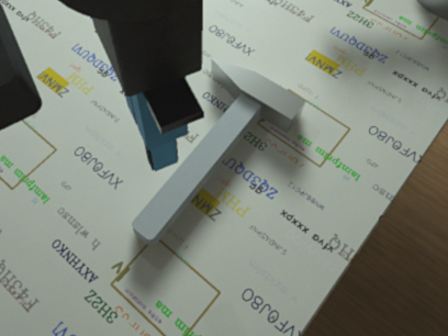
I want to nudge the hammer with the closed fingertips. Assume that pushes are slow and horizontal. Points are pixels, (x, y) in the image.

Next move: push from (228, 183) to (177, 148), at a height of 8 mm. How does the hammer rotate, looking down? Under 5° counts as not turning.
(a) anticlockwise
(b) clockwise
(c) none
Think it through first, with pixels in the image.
In the image, it goes mostly left.
The center of mass is at (255, 102).
The push's line passes below the center of mass.
Pushing left, below the center of mass, turns it clockwise.
Answer: b
